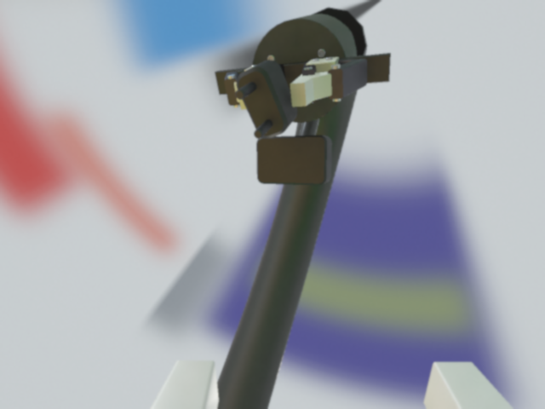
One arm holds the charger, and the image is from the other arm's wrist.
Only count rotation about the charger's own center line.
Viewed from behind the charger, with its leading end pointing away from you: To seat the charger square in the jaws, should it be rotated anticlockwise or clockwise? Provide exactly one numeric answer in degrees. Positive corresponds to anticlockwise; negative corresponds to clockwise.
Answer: 17
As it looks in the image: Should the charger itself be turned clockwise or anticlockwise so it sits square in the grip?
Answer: clockwise
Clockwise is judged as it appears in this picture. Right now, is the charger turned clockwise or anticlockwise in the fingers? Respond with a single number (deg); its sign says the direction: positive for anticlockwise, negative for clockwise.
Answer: 17
